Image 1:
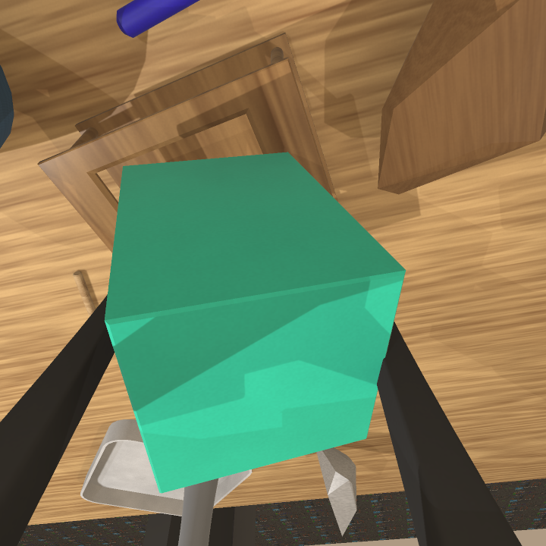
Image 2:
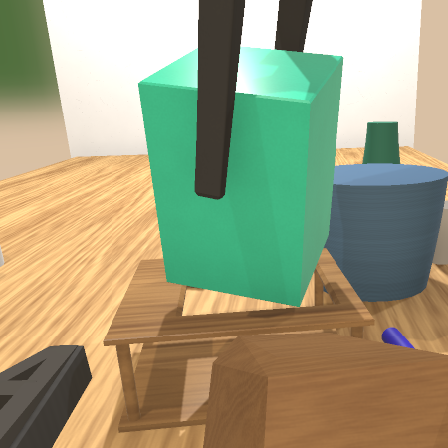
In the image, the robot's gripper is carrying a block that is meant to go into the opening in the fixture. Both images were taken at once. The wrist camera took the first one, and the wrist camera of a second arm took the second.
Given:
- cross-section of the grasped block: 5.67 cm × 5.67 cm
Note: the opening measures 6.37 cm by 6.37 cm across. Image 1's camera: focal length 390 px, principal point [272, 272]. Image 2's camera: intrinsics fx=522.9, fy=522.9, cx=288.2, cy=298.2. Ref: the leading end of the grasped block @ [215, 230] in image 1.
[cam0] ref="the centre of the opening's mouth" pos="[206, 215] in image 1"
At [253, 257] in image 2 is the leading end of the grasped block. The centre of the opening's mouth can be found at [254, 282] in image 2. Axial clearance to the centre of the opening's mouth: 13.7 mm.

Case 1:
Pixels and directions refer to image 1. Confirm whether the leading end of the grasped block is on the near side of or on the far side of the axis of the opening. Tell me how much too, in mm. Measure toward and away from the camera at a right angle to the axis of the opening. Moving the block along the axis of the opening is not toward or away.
3.4 mm to the near side
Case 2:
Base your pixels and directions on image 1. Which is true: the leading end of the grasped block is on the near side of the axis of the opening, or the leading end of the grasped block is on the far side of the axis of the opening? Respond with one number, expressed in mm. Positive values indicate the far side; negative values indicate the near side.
-3.4
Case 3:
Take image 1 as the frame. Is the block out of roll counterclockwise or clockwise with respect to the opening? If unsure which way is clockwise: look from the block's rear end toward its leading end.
clockwise
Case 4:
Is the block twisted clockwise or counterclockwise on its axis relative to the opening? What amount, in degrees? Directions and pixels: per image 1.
22.0° clockwise
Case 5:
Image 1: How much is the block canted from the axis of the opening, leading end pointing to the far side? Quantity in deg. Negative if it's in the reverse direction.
11.3
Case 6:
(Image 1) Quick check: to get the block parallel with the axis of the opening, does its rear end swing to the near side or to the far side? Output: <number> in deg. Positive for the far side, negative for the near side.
11.3
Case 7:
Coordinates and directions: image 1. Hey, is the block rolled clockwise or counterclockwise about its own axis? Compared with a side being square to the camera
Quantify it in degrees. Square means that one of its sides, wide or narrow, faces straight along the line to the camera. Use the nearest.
11.4° clockwise
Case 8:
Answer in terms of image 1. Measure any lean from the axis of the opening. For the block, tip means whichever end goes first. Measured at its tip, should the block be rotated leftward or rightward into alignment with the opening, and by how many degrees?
Rightward, 12.9°
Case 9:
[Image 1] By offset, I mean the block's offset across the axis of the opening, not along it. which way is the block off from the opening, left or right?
right
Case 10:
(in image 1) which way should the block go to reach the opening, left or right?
left
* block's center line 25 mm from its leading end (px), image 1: [226, 265]
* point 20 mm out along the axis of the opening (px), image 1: [199, 244]
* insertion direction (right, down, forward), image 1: [0.00, -0.67, 0.75]
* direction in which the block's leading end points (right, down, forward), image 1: [-0.27, -0.54, 0.80]
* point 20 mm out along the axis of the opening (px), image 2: [252, 240]
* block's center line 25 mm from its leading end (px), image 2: [252, 207]
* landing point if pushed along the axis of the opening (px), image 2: [255, 286]
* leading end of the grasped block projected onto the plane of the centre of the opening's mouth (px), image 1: [219, 211]
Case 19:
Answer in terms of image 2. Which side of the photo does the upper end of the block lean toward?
The right.
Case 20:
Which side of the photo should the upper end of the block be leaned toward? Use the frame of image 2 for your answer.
The left.
